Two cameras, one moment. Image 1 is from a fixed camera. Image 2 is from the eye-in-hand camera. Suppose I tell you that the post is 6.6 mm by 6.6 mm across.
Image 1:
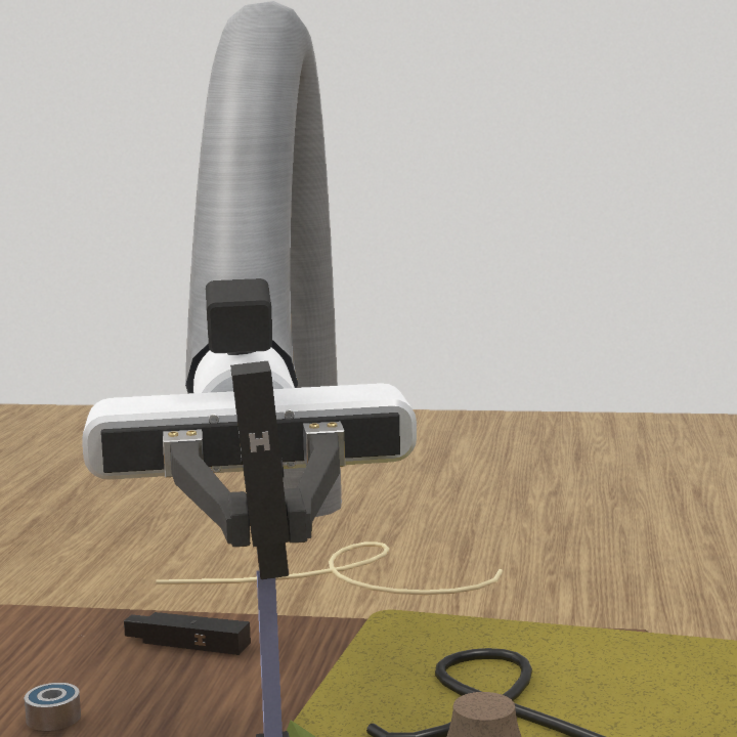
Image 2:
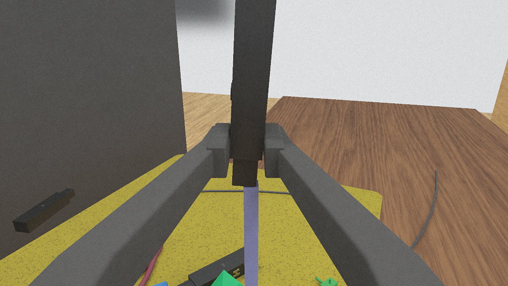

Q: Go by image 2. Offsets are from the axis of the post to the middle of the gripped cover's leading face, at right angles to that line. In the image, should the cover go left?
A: No
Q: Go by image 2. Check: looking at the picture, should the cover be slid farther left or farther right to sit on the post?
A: Farther right
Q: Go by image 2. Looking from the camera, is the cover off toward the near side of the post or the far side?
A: Far side
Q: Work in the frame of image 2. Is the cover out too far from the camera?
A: Yes
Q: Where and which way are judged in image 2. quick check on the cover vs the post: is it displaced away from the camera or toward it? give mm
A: away from the camera, 1.8 mm
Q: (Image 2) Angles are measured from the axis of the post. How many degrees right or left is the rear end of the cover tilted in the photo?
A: 4° right.
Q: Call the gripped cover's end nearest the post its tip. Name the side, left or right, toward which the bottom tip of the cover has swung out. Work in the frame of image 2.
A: left
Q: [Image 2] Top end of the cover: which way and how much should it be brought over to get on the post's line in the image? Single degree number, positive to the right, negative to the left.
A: -4°
